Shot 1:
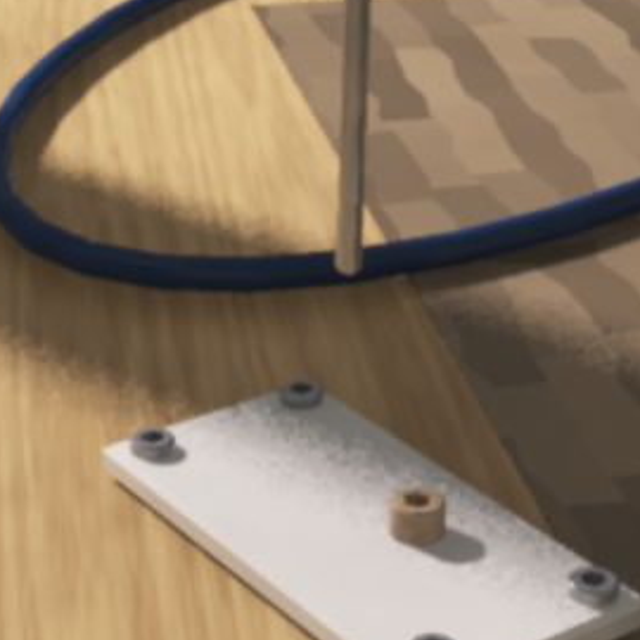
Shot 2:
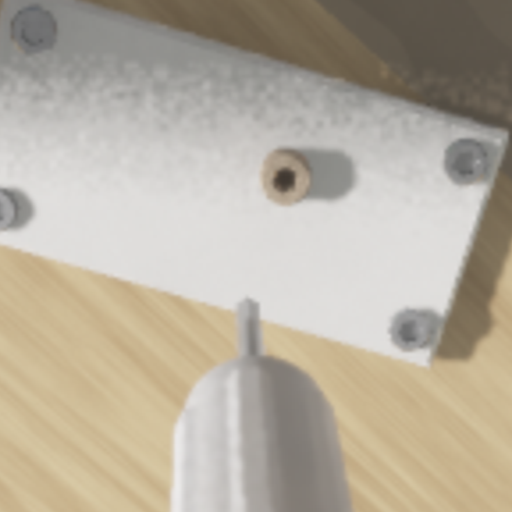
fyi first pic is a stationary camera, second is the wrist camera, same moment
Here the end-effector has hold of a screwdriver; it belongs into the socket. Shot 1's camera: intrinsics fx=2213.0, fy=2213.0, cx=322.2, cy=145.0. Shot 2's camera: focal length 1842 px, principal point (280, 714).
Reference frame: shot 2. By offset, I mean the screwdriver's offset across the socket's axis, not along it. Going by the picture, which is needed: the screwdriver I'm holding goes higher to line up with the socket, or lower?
higher

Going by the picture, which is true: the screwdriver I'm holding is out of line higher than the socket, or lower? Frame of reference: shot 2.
lower
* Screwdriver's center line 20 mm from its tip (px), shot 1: (353, 126)
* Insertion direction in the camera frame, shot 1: [0.00, 0.93, 0.36]
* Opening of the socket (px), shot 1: (418, 499)

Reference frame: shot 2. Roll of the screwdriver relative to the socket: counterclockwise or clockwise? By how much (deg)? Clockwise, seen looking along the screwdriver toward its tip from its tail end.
Unclear from this view: probably between 10° clockwise and 22° counterclockwise. A closer look or another angle would help.
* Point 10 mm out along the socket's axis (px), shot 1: (419, 434)
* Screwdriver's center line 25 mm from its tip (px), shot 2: (252, 367)
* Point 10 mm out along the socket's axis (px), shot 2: (285, 195)

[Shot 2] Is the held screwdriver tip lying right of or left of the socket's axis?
Left

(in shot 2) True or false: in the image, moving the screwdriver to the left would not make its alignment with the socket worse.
False
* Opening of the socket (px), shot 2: (285, 180)
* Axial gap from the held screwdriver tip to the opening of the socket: 37 mm
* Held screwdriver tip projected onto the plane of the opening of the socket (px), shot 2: (251, 243)
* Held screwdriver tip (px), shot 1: (348, 269)
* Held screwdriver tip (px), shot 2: (247, 308)

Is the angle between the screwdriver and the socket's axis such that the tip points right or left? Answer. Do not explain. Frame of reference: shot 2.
Left

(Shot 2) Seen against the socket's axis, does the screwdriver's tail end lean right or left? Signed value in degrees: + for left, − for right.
-2
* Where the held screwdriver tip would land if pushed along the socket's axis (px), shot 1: (346, 514)
